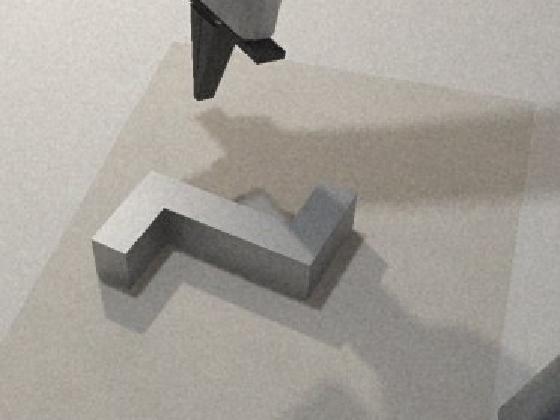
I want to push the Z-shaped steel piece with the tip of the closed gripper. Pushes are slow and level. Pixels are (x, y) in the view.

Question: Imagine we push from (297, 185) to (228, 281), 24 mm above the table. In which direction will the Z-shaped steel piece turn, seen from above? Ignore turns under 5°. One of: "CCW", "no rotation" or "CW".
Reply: CW
